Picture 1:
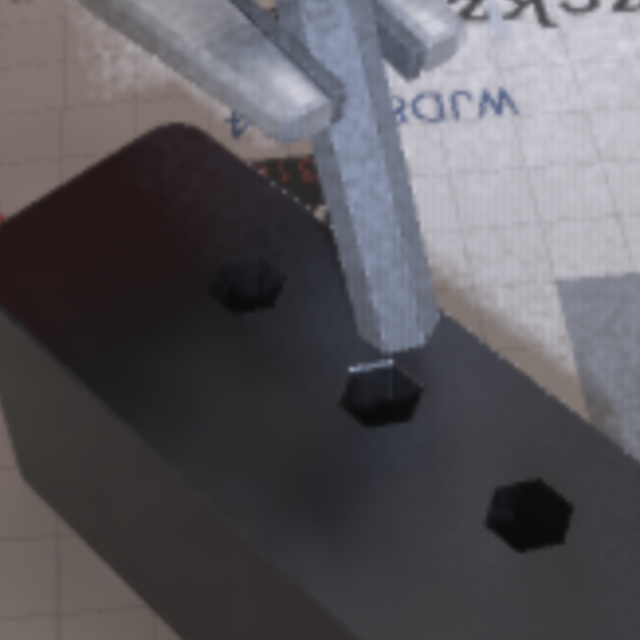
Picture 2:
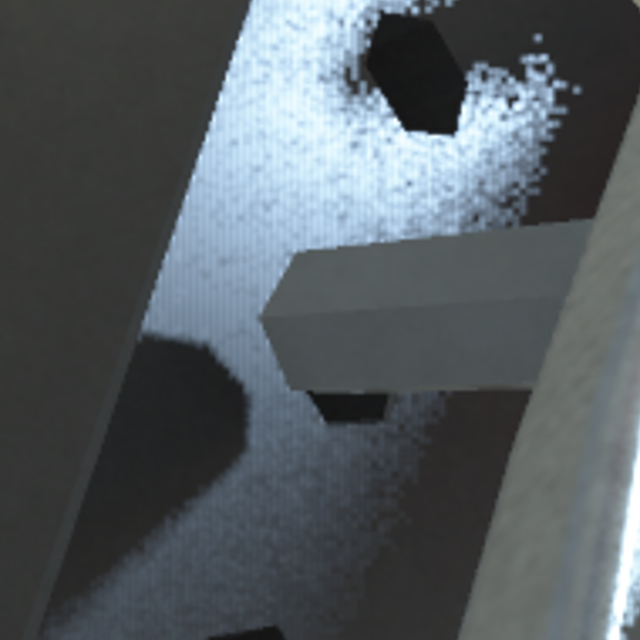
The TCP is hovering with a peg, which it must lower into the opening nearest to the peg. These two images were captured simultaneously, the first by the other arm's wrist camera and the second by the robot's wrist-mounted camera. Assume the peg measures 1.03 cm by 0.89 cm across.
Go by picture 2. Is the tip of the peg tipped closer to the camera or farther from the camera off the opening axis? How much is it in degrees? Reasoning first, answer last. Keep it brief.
If it were straight, the peg would be seen about 46° from end-on
It's seen about 37° from end-on
Its rear end leans 46 - 37 = 9° closer to the camera, so its tip points farther from the camera
Answer: 9° farther
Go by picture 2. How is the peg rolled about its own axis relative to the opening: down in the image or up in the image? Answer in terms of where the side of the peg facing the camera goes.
up
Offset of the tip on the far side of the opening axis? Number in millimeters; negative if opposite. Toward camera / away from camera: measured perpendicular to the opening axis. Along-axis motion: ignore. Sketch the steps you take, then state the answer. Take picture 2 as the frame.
Picture 2: tip at (321, 323), opening at (346, 353)
Picture 1: tip at (400, 330), opening at (380, 394)
Let g be the gap along the axis, d the offset away from picture 2's camera, and s the offset downward in picture 2
s ≈ -2.5 mm
In picture 2 it looks -0.8 mm out along the axis: 0.72 g + 0.7 d + 0.01 s = -0.8
In picture 1 it looks 8.0 mm out along the axis: 0.63 g - 0.78 d + 0.03 s = 8.0
Solving: g = 5.0 mm, d = -6.3 mm
Answer: -6.3
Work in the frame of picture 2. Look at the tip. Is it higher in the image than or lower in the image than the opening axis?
higher
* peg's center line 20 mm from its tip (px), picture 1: (370, 200)
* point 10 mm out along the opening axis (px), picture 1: (379, 341)
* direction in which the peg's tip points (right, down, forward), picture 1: [0.21, 0.75, 0.62]
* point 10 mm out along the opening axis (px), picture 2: (450, 314)
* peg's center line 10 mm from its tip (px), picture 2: (421, 316)
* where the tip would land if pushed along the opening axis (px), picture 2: (269, 343)
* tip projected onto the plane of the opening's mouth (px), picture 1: (400, 355)
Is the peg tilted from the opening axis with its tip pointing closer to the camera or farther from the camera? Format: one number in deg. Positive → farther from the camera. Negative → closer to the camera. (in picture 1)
-10
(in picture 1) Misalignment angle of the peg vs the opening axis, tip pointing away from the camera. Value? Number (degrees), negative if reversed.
-10
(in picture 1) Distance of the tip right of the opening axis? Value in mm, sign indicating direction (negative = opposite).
2.6
